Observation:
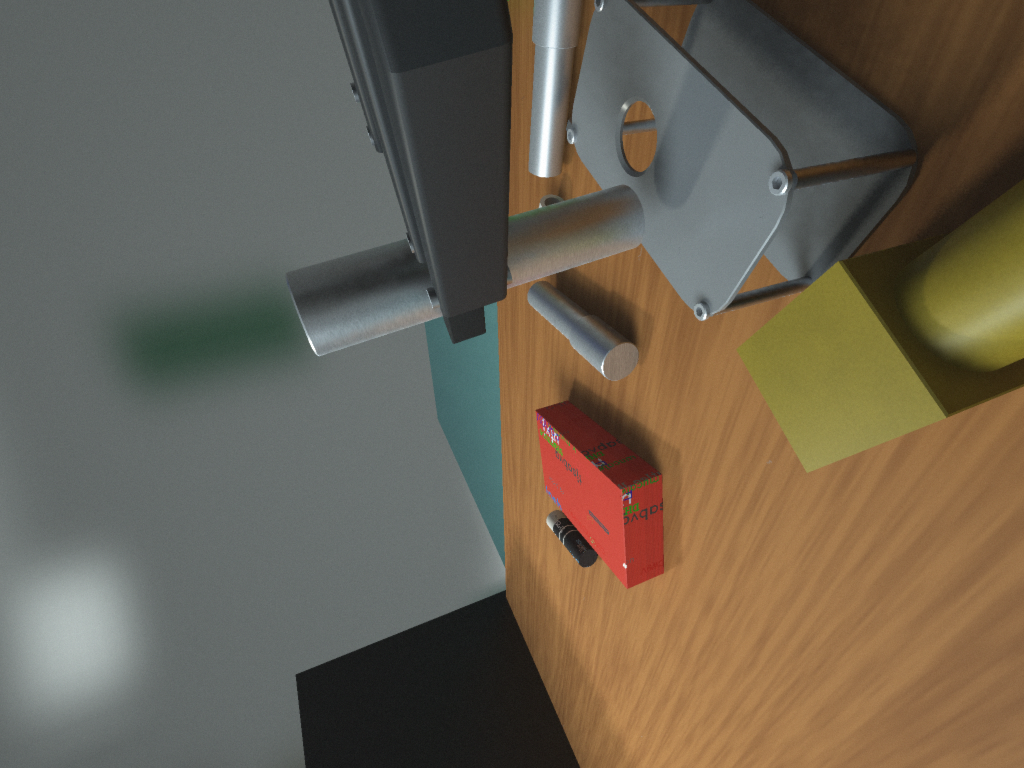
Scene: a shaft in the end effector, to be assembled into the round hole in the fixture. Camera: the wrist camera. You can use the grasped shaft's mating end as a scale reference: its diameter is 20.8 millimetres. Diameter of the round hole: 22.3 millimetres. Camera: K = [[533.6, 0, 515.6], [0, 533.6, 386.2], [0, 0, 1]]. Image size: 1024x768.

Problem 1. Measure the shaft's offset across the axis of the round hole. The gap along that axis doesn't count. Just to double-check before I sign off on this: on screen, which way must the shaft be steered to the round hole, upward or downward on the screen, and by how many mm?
Upward, 24 mm
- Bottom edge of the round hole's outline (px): (637, 172)
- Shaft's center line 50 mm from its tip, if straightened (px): (486, 244)
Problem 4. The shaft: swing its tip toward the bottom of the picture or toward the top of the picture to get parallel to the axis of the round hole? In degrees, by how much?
Down, 5°
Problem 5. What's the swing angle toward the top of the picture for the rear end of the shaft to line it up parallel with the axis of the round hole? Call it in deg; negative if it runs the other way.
5
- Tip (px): (626, 217)
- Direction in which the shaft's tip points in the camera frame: [0.91, -0.34, 0.25]
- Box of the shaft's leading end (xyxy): [610, 184, 645, 248]
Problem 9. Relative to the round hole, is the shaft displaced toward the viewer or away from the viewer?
Toward the viewer
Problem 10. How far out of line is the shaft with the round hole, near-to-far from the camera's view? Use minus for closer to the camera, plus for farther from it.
-11 mm
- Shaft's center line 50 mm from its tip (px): (488, 259)
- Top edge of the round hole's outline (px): (632, 101)
